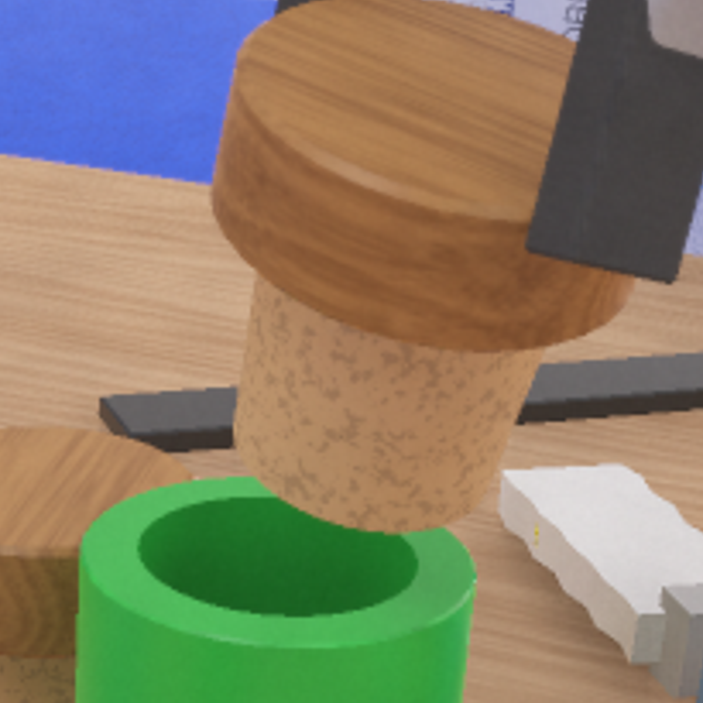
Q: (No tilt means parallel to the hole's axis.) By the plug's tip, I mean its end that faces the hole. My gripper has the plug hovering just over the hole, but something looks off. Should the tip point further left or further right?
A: Further right.

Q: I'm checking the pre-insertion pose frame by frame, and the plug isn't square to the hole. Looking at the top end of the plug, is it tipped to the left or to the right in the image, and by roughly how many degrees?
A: To the right, about 8.1°

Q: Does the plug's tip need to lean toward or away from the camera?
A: It needs to lean toward the camera.

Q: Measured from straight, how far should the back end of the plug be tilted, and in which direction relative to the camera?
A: 14.2°, away from the camera

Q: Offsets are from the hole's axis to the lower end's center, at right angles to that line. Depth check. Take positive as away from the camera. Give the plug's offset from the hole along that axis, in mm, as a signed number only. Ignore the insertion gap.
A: -2

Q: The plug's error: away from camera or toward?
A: Toward the camera.

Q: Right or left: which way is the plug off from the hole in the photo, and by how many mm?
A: Right, 9 mm

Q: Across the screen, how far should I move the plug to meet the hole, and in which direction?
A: 9 mm to the left

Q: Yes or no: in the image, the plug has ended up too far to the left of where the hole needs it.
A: No
